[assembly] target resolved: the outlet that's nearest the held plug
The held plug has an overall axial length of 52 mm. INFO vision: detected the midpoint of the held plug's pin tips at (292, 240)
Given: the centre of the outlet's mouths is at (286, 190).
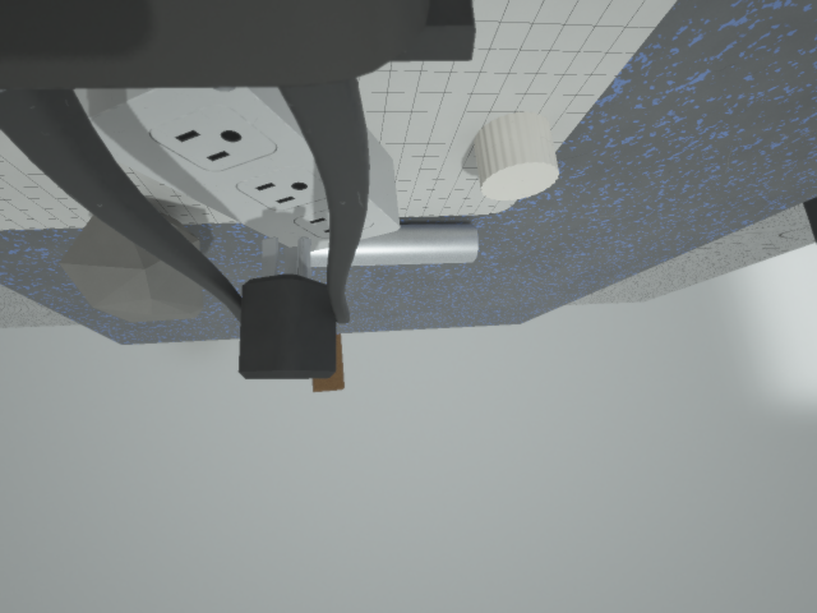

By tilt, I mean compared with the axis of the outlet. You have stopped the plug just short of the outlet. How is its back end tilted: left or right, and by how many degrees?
Left, 4°
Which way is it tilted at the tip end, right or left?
right
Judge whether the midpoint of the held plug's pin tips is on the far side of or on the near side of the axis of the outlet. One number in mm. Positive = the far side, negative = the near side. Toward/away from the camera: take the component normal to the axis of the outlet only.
1.8
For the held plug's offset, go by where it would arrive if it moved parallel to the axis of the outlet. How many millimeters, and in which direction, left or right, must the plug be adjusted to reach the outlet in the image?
1.3 mm, left
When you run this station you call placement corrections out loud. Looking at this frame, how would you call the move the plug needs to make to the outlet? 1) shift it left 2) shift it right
1
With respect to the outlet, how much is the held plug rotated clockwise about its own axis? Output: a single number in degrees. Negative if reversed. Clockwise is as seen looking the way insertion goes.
-4
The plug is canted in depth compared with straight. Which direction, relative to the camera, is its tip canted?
Toward the camera
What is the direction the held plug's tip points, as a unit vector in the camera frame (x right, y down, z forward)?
[-0.02, -0.98, 0.17]
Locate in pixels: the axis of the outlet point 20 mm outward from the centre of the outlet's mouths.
(288, 238)
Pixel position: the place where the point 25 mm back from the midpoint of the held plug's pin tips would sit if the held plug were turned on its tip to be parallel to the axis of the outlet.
(295, 303)
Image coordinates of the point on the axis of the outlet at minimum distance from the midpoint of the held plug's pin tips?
(288, 239)
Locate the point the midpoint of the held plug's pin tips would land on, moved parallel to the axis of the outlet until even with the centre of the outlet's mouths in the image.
(290, 192)
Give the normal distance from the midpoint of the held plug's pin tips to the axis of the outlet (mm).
2.2 mm
